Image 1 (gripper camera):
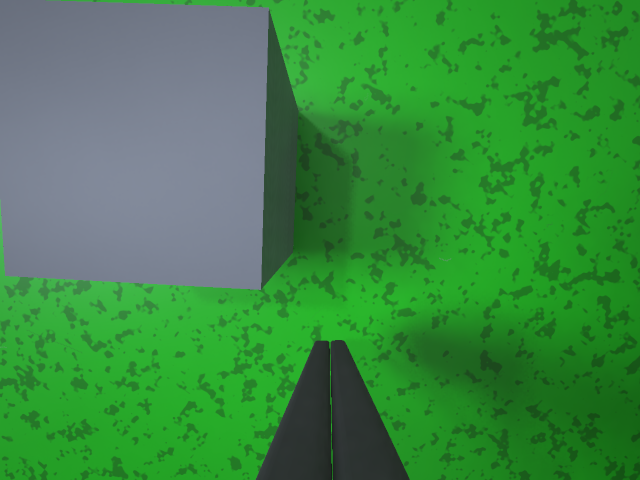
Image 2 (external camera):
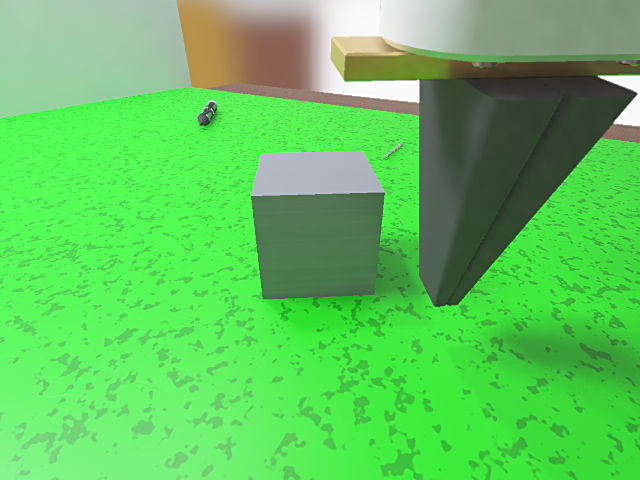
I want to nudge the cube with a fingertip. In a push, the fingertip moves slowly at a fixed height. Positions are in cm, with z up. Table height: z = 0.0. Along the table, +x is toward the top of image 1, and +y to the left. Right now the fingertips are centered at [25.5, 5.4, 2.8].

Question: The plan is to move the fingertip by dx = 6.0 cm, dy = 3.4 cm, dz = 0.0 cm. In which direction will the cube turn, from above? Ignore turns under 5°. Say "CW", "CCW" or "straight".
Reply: CCW

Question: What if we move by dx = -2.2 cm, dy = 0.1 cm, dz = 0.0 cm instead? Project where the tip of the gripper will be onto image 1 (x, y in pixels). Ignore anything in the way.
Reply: [328, 422]

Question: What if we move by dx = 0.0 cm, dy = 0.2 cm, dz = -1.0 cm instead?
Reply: [323, 347]
